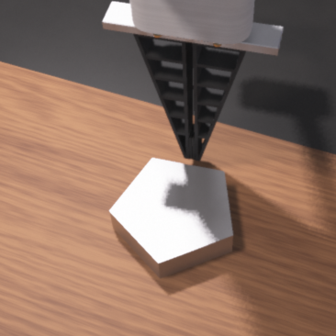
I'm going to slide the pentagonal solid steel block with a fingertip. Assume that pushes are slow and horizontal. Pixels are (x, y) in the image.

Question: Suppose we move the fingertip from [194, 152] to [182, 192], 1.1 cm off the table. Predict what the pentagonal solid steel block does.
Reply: It slides along with almost no turn.

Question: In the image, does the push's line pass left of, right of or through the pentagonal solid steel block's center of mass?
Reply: Through it

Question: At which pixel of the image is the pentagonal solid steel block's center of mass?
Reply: [176, 214]

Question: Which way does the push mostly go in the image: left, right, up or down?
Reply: down
